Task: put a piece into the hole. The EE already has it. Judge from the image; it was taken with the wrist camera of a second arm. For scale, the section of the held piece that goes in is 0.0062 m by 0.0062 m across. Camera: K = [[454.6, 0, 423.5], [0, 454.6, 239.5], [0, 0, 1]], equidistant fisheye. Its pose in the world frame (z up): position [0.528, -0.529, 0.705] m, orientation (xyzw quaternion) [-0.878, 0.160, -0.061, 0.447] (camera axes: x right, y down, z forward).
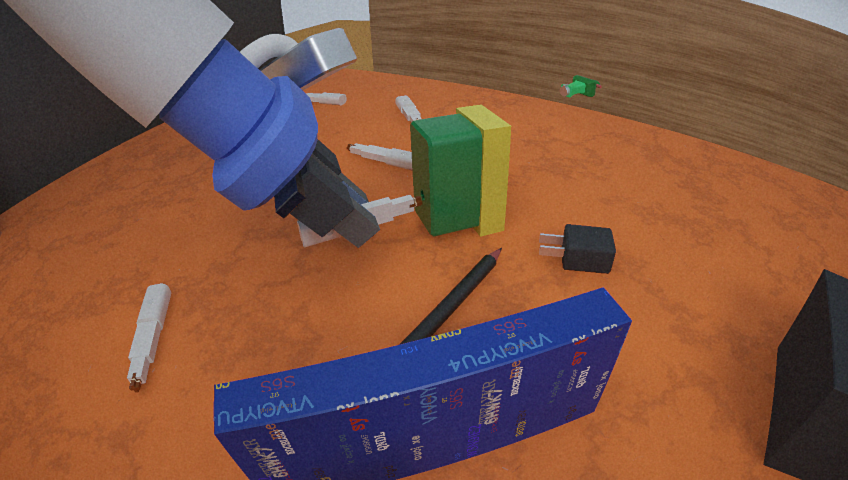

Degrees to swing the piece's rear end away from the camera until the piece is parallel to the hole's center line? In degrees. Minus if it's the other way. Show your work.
If it were straight, the piece would be seen about 75° from end-on
It's seen about 70° from end-on
Its rear end leans 75 - 70 = 5° closer to the camera, so its tip points farther from the camera
So: 5
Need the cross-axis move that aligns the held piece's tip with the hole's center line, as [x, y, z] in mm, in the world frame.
[0.0, 1.8, 2.5]
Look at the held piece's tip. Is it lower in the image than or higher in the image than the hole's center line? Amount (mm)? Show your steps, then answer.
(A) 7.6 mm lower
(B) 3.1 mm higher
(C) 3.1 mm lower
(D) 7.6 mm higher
Tip at (420, 200), hole at (422, 195)
Gap along the axis ≈ 2.3 mm
Pushed straight in, it lands at (423, 199)
Its miss has a component of 4.8 px down in the image
Scale that way ≈ 1.56 px/mm
Offset = 4.8 / 1.56 = 3.1 mm
So: C
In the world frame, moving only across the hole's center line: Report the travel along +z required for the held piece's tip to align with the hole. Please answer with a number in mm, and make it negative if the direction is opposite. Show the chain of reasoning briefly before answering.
Move down in the image ≈ -3.1 mm, along [0.00, -0.53, -0.84]
Move farther from the camera ≈ 0.2 mm, along [0.00, 0.84, -0.53]
z: -3.1 × -0.84 + 0.2 × -0.53 = 2.5 mm
So: 2.5
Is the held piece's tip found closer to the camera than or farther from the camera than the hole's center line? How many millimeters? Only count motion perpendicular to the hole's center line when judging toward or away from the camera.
Hard to tell from this view: somewhere between 3.0 mm closer and 8.0 mm farther. I'd look again from closer, or from another side.
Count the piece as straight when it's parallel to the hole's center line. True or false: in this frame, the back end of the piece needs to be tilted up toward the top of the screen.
True
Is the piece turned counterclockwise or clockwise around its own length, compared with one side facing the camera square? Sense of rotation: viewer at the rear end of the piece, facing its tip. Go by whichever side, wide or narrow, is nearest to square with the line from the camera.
clockwise
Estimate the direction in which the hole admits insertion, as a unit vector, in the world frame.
[1.00, 0.00, 0.00]
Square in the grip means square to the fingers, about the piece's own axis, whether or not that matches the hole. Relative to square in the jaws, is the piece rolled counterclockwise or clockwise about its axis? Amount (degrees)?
Can't tell exactly from this view: probably between 25° clockwise and 24° counterclockwise. A closer look or another angle would help.
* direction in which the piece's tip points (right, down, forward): [0.91, -0.28, 0.32]
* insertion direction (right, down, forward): [0.94, -0.23, 0.25]
